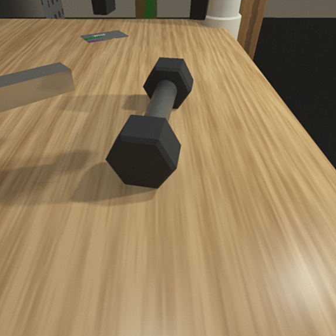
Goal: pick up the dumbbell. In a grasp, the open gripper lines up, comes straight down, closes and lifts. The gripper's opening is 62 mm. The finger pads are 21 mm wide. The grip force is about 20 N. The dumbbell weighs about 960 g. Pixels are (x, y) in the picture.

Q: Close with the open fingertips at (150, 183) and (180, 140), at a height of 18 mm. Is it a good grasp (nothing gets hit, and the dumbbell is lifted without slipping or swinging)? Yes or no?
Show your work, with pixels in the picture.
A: Way in: clear.
The fingers overlap it by 30 mm from their tips.
Width at the pads: 40 mm
Once gripped, the pads press on it about 5° from head-on.
Weight: about 960 g
Center of mass: (158, 111), 72 mm horizontally from the middle of where it's gripped
That's more twist than the pads can resist.
Answer: No
